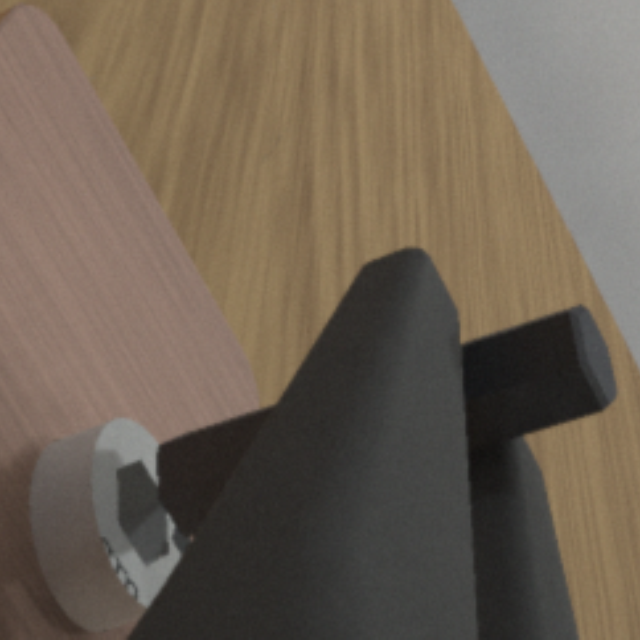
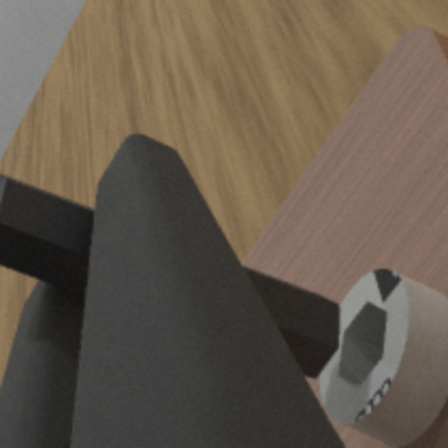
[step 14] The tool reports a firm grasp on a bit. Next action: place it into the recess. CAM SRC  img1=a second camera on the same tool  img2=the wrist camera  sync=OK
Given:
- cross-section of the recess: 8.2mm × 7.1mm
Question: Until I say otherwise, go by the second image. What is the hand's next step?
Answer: Tilt the bit's rear end 3° up in the image and 3° away from the camera, pivoting on its leading end. Shift the bit 0.9 mm up in the image and 0.5 mm towards the camera. Then push it straight in.
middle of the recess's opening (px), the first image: (143, 511)
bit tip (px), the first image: (178, 486)
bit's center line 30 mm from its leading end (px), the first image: (558, 366)
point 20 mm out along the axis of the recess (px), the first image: (389, 424)
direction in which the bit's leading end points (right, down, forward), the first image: [-0.89, 0.36, 0.27]
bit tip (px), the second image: (321, 337)
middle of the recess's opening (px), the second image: (362, 344)
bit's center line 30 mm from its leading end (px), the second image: (13, 223)
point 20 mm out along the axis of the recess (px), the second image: (163, 255)
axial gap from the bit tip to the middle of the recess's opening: 3.6 mm
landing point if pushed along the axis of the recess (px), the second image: (356, 353)
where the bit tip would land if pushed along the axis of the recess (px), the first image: (136, 501)

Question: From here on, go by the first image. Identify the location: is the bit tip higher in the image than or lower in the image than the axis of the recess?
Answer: higher

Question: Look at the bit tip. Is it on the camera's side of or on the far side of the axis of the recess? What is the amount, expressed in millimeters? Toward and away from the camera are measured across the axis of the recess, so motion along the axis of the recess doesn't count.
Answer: camera's side, 0.6 mm

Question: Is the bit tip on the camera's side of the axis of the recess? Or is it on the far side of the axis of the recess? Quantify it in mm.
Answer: camera's side, 0.6 mm
